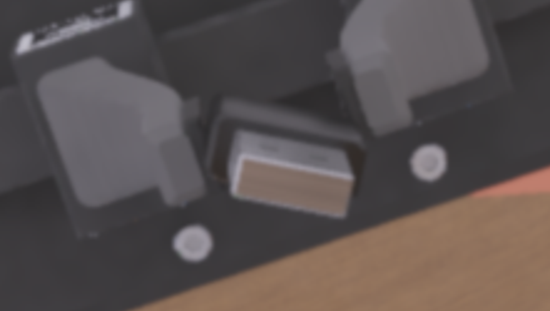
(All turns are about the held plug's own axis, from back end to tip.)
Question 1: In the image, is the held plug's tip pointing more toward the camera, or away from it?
Toward
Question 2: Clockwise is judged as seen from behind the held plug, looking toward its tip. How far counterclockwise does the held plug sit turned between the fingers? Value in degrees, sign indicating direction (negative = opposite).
31
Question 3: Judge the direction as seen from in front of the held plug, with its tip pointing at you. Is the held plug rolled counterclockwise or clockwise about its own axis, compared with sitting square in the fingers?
Clockwise
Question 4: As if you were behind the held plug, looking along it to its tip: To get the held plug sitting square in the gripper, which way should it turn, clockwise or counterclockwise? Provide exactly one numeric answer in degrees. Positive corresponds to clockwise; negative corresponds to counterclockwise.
31
